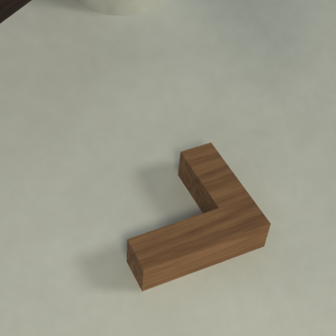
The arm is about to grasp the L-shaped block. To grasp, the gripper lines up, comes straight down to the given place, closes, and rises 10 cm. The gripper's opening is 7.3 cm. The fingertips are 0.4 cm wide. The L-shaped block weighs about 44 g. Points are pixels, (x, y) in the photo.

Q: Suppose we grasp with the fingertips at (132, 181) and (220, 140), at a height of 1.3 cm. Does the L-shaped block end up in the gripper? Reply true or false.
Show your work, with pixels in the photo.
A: Way in: clear.
The fingers overlap it by 1.0 cm from their tips.
They only catch its edge, so the first finger pushes it aside.
Answer: false
